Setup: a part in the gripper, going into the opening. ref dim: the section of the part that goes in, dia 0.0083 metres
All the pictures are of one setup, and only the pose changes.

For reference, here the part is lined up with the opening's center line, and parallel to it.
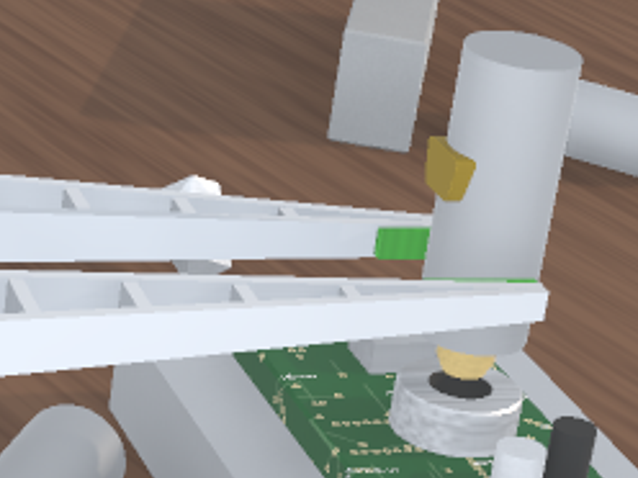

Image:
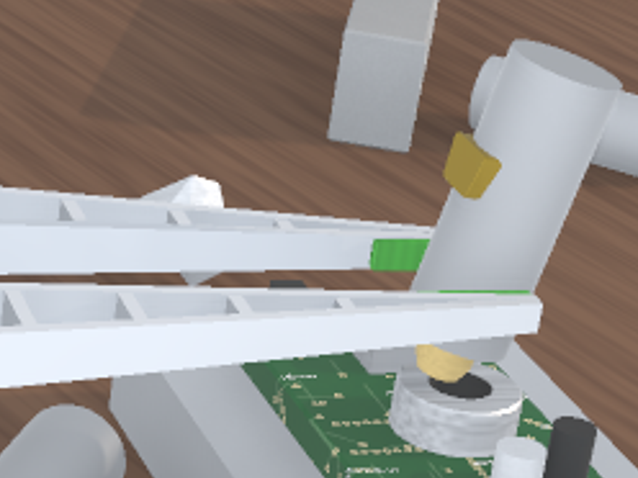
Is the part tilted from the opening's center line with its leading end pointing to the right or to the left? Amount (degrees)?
12° left
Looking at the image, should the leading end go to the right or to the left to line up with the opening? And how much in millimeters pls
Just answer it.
3.5 mm right
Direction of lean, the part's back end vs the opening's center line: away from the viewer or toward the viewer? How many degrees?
5° away
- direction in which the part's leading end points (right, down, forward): [-0.34, 0.87, 0.36]

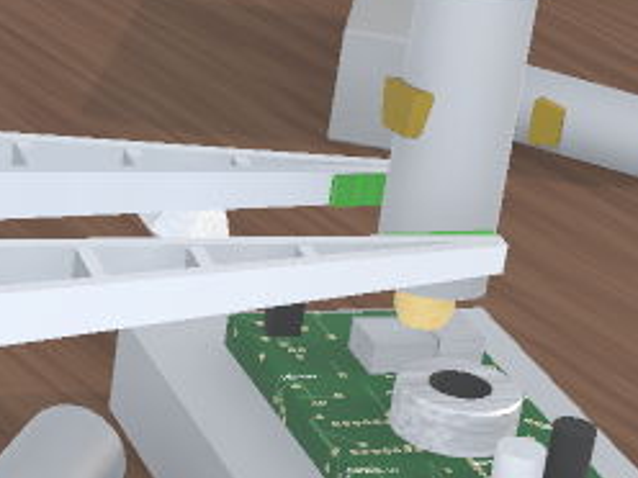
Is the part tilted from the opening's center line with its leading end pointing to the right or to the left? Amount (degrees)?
1° right
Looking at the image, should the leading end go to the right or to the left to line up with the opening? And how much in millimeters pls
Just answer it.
6.8 mm right
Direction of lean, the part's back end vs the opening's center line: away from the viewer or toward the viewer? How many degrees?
7° away
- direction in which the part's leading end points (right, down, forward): [-0.14, 0.94, 0.32]

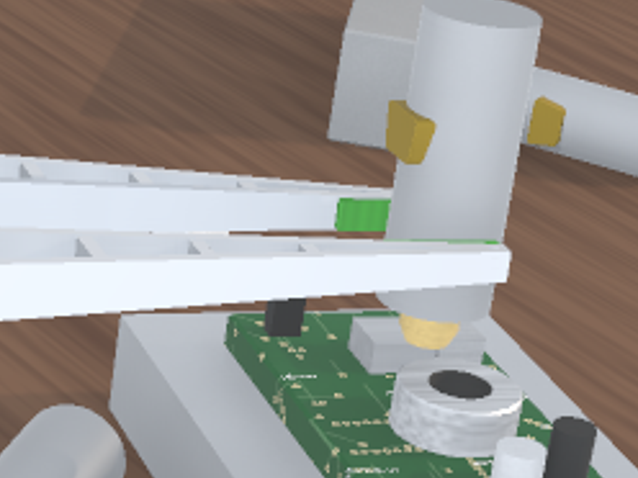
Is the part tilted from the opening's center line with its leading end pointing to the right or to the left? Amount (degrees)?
1° right
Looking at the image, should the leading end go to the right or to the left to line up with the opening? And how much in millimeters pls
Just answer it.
5.7 mm right
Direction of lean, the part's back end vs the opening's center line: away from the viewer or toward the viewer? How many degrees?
2° away
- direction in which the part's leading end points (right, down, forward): [-0.13, 0.91, 0.39]

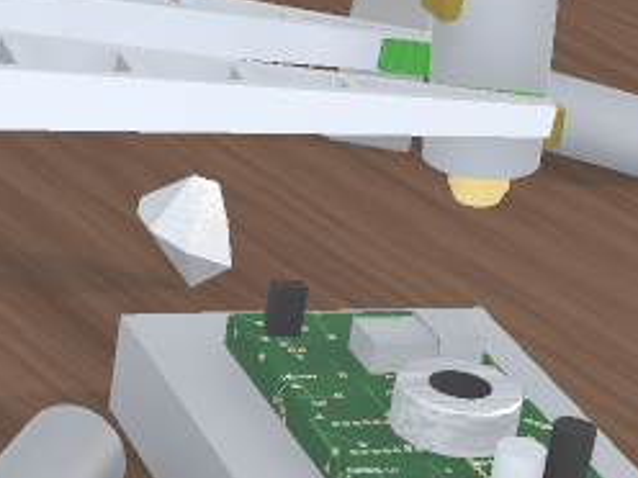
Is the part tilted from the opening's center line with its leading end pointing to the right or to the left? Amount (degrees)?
5° right
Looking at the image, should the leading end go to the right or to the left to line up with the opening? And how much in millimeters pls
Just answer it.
2.4 mm right
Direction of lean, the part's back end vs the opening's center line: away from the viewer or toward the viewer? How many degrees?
2° toward
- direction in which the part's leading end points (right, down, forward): [-0.05, 0.89, 0.46]

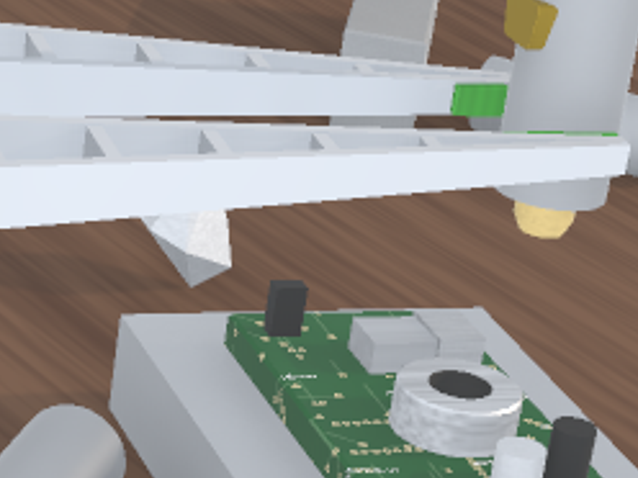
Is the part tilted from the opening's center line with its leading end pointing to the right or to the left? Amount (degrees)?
0°
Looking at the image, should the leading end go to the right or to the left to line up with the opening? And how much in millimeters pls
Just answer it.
6.9 mm left
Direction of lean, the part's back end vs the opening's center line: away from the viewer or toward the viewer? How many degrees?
1° away
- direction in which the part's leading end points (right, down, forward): [-0.13, 0.90, 0.41]

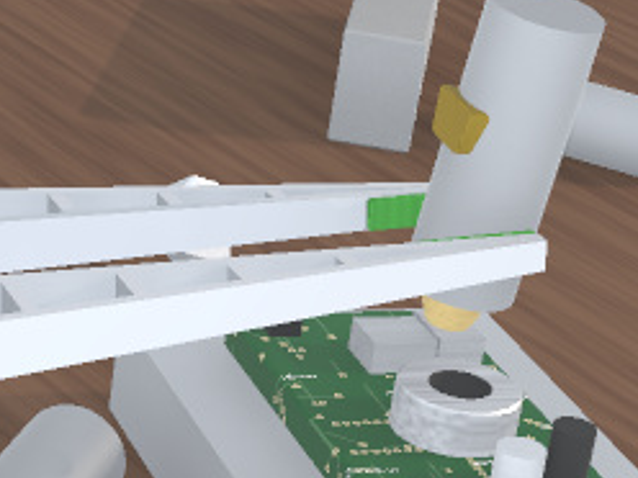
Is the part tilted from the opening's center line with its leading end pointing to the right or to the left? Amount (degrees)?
7° left
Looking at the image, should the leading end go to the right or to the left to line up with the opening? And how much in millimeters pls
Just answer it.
3.5 mm right
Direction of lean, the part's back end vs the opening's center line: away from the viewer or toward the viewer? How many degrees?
1° toward
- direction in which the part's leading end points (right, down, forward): [-0.24, 0.86, 0.46]

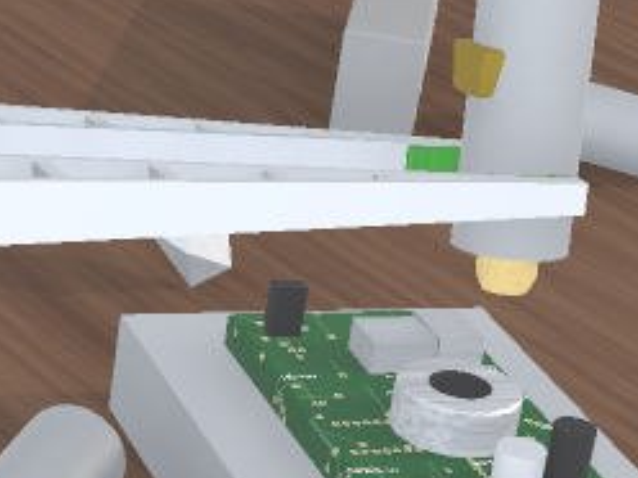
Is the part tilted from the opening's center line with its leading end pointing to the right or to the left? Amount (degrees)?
4° right
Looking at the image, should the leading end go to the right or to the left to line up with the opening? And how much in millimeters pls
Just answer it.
3.5 mm left
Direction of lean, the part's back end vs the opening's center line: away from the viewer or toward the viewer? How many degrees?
9° away
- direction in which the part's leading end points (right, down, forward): [-0.09, 0.96, 0.28]
